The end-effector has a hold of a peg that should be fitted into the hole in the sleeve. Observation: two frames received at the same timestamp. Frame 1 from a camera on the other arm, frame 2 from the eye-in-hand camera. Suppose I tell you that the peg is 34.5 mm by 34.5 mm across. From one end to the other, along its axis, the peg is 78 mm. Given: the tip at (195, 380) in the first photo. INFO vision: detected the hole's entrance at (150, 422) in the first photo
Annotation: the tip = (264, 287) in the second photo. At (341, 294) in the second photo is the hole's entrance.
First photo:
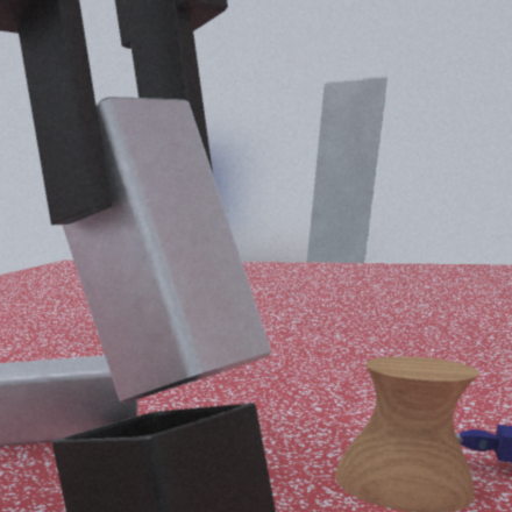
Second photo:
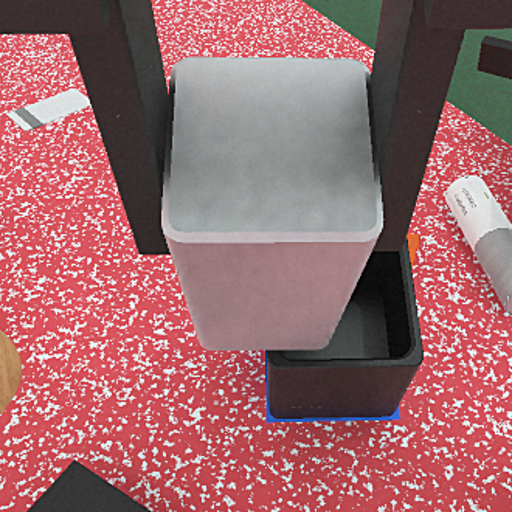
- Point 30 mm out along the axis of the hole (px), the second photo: (351, 242)
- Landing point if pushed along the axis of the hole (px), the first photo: (200, 406)
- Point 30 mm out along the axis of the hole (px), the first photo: (128, 314)
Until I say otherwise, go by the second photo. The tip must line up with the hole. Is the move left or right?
Right
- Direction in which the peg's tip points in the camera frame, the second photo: [-0.04, 0.41, 0.91]
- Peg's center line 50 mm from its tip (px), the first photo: (142, 220)
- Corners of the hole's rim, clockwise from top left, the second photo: (275, 239), (398, 237), (414, 355), (277, 358)
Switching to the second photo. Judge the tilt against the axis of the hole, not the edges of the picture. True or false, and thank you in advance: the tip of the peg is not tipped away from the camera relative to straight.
False
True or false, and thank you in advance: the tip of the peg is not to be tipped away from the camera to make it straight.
True
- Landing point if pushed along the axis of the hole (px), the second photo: (264, 299)
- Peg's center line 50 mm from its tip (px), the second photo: (268, 211)
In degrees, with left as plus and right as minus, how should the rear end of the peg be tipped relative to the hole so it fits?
+3°
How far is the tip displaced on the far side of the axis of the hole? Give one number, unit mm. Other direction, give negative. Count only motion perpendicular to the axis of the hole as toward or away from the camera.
-3.4
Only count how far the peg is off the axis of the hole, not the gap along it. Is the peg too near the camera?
Yes
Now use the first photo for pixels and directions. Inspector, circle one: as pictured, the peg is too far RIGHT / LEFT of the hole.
Right
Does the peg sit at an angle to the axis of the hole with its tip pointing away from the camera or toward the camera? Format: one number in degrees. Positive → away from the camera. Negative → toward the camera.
-4
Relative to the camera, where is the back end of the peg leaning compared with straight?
Away from the camera
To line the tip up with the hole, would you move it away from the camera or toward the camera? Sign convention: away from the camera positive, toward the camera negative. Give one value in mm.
-15.8
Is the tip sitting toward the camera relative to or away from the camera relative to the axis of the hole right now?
Away
